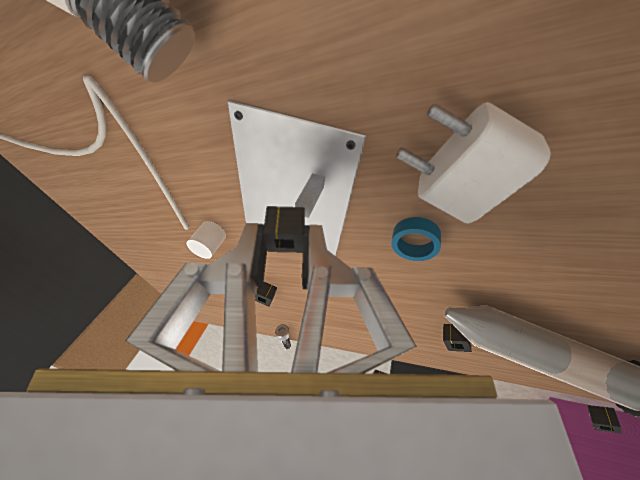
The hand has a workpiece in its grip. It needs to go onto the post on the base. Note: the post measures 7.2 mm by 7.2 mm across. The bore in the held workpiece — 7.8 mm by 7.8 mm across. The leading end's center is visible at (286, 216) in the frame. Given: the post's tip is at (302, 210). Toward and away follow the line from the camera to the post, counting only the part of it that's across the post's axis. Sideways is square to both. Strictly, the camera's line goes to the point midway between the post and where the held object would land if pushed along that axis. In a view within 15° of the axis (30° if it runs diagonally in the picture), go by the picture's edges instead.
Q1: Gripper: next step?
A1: Tilt the workpiece's rear end 20 degrees left and 5 degrees to the near side, pivoting on its leading end. Roll it 2 degrees clockwise, as seen from its rear end. Shift the workpiece 0.46 cm right and 0.12 cm to the far side. Then guide it straight on.
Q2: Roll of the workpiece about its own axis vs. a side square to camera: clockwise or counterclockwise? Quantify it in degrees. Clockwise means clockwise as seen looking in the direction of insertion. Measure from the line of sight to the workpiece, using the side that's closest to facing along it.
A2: Counterclockwise, 7 degrees
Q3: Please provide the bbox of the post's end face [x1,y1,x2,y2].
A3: [294, 202, 309, 218]
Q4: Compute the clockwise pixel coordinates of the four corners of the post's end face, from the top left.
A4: (295, 202), (309, 207), (308, 218), (294, 213)
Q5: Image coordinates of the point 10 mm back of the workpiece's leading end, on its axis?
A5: (285, 236)
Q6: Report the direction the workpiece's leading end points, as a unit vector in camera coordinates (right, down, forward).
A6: [0.01, -0.87, 0.49]
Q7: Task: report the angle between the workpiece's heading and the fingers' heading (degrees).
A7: 0 degrees
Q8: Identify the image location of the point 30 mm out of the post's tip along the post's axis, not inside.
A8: (276, 259)
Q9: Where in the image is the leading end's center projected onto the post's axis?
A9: (295, 223)
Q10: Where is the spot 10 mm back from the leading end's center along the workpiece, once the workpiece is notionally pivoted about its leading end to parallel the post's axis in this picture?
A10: (277, 232)
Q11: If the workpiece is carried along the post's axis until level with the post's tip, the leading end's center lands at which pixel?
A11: (294, 204)
